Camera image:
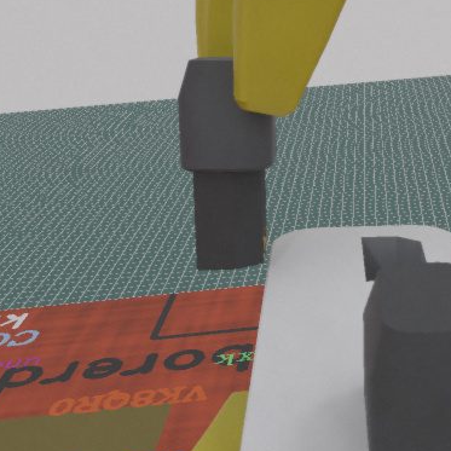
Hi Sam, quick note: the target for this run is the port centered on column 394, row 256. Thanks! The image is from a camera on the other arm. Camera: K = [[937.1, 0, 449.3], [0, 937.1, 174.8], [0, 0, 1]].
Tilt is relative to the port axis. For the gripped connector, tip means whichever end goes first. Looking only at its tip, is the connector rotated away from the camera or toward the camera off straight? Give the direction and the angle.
Toward the camera, 8°
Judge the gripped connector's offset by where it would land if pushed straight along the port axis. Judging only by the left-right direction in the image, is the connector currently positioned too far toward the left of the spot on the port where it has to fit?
Yes
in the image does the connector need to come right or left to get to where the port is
right
